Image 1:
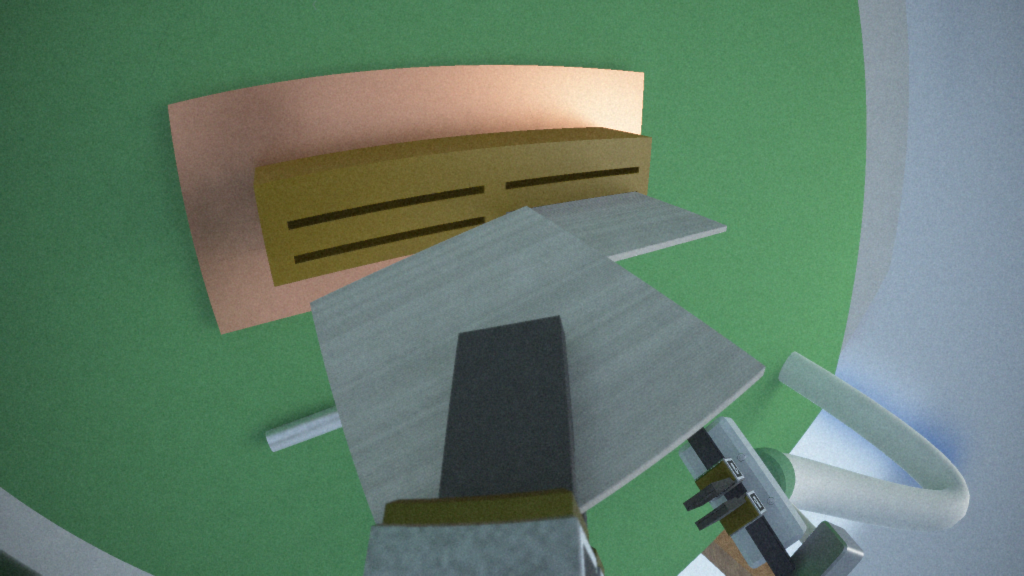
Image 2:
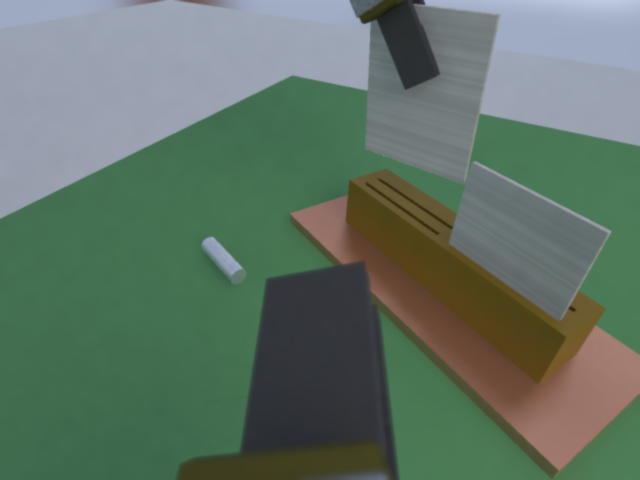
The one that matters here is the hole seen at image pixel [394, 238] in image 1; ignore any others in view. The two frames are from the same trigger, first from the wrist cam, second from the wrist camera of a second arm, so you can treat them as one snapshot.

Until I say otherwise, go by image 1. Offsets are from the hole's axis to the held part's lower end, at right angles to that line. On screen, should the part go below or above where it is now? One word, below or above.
below
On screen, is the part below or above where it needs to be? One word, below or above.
above
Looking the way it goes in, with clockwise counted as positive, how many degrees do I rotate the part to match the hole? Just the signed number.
+14
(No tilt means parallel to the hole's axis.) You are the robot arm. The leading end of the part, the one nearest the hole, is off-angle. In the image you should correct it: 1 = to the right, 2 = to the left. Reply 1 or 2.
2
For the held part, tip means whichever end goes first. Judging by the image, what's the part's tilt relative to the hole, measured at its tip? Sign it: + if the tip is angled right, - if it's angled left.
2°
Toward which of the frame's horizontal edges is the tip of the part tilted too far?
Toward the top edge
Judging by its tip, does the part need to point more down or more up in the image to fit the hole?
down
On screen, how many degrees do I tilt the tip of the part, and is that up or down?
4°, down
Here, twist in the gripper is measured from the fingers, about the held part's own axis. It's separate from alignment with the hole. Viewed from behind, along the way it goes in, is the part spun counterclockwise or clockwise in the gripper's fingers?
clockwise
